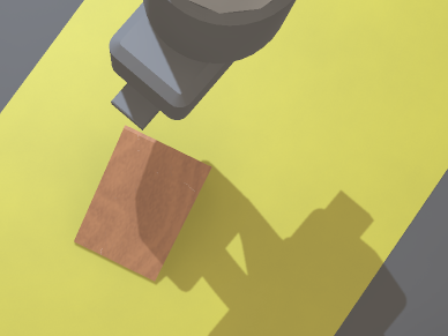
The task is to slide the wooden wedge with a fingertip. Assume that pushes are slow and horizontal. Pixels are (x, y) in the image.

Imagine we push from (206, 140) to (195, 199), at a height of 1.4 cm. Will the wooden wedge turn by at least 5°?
Yes
